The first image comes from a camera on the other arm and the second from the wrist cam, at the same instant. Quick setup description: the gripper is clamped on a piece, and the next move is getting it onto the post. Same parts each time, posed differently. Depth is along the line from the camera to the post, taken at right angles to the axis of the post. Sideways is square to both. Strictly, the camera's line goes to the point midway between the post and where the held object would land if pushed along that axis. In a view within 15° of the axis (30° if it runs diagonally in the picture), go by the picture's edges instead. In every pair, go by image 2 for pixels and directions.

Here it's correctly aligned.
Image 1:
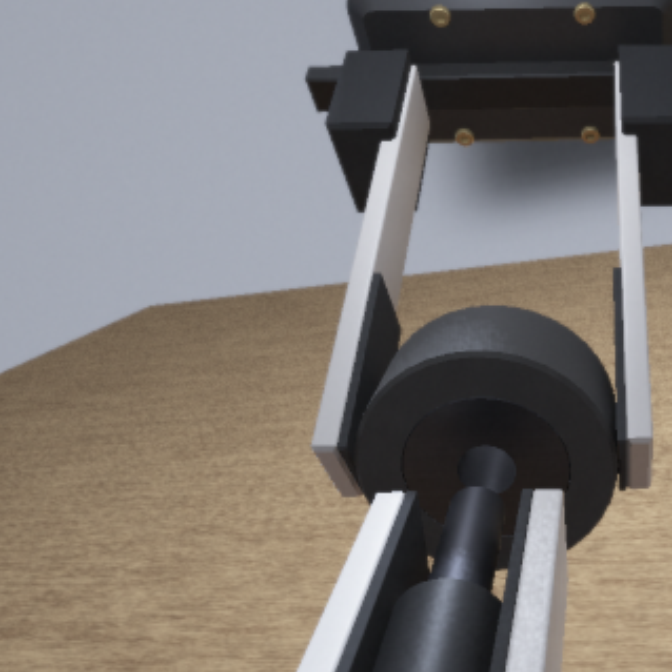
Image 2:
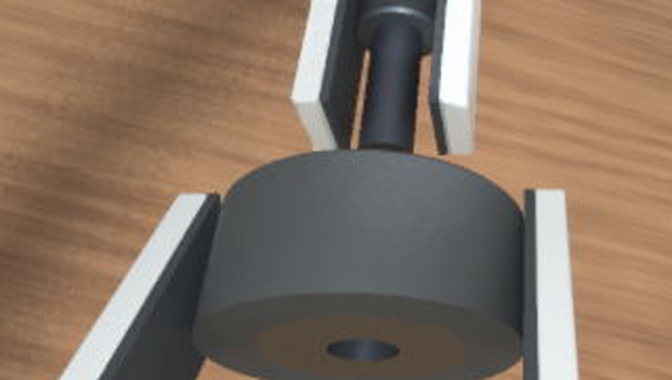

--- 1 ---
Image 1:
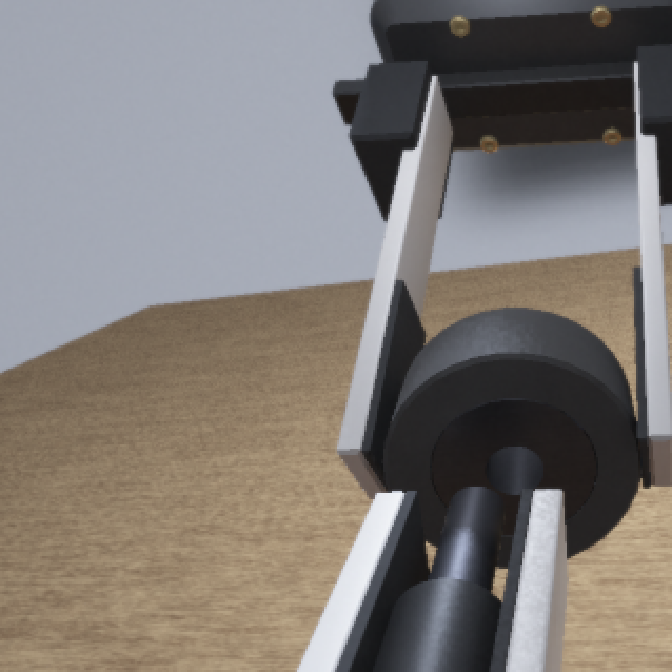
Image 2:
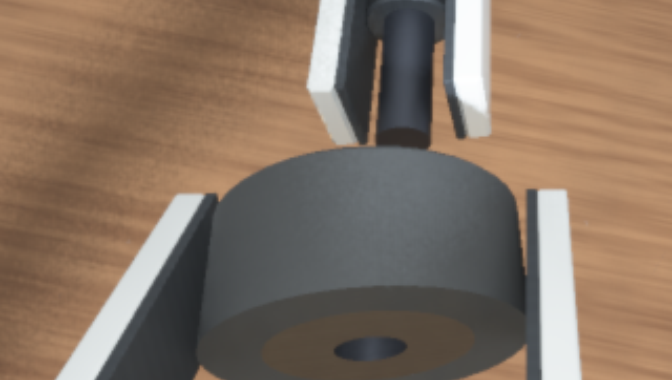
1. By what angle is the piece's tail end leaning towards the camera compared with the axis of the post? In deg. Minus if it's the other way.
1
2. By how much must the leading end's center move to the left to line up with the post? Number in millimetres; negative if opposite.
-4.1
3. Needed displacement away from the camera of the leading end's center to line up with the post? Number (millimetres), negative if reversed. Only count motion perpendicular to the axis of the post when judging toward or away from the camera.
-2.3

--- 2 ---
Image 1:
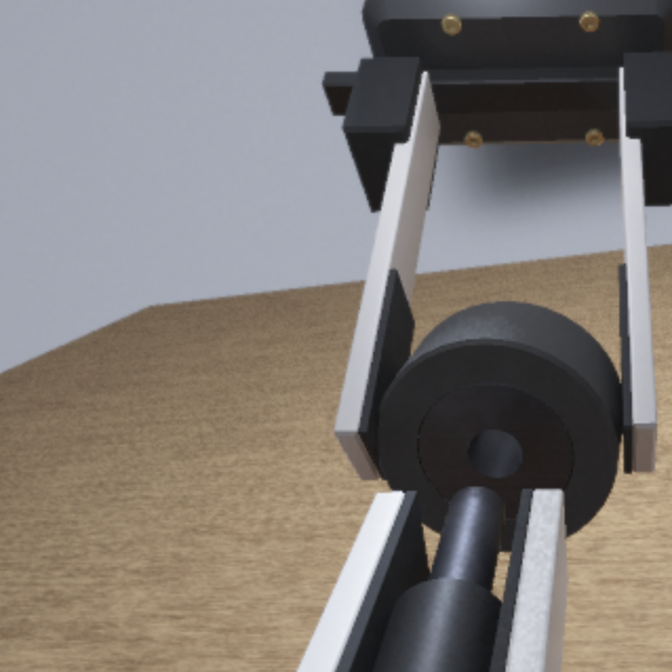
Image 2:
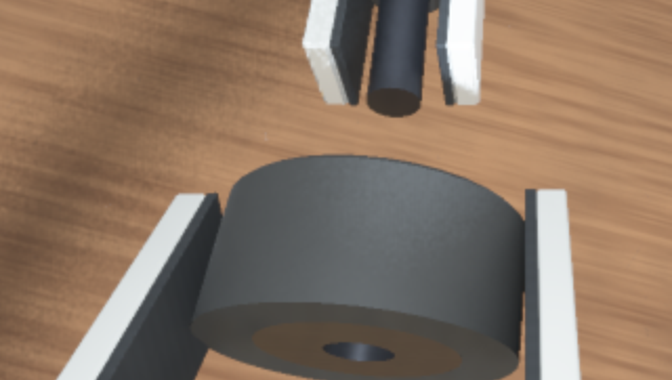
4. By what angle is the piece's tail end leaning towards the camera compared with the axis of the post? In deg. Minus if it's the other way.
-3
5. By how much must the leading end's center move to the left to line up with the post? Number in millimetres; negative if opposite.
0.2
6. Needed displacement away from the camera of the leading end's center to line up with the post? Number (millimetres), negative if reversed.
-2.3

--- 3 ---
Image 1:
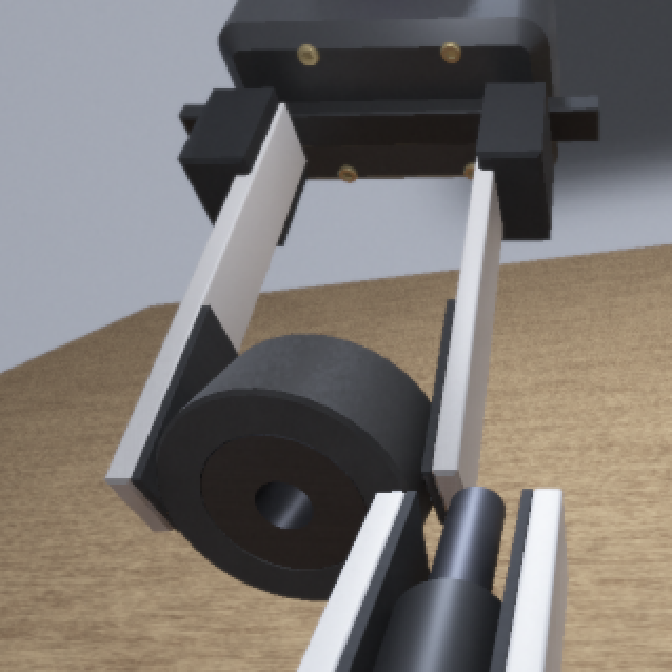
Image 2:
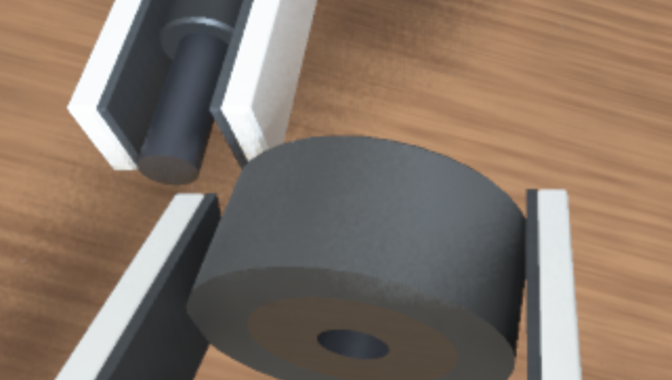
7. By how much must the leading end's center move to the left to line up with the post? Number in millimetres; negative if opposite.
32.6

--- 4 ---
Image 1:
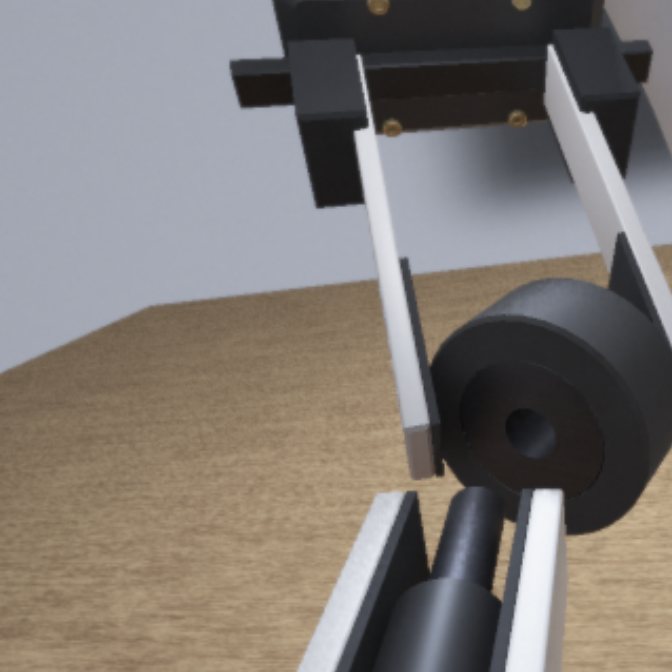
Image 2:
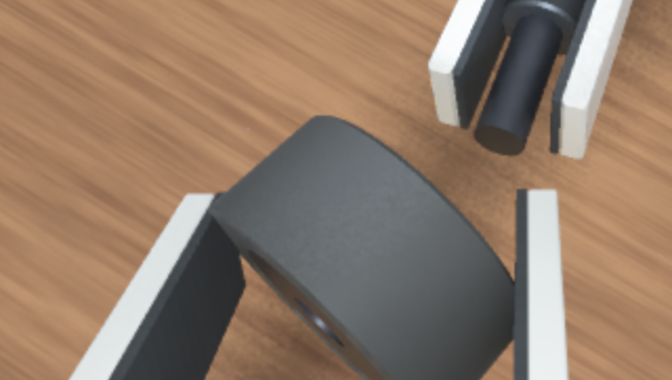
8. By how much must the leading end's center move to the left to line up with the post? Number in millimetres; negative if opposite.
-7.3
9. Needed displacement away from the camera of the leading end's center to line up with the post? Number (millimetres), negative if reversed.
0.8

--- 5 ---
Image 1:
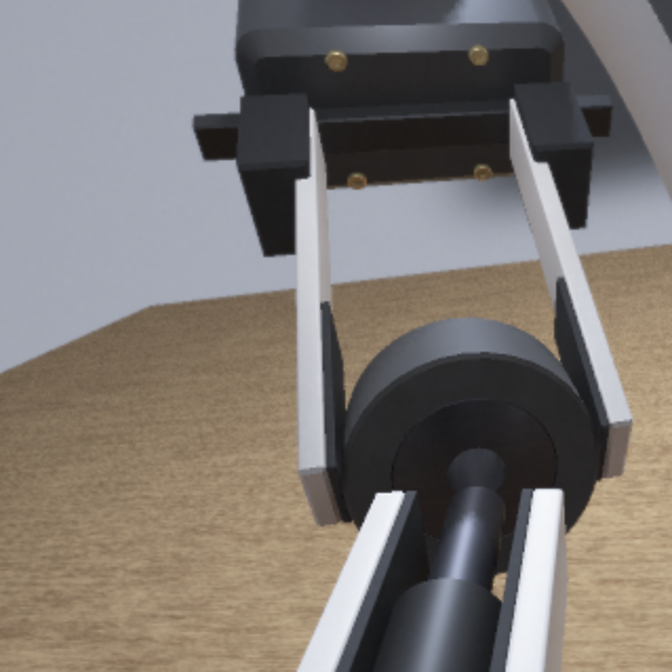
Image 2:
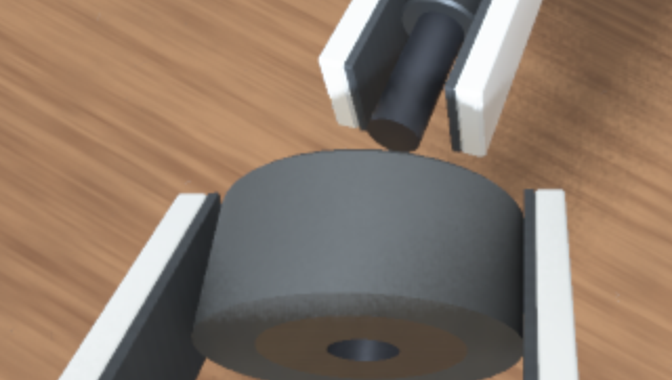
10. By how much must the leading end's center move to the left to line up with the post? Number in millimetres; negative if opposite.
3.0
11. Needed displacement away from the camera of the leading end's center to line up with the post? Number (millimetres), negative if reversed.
-1.5
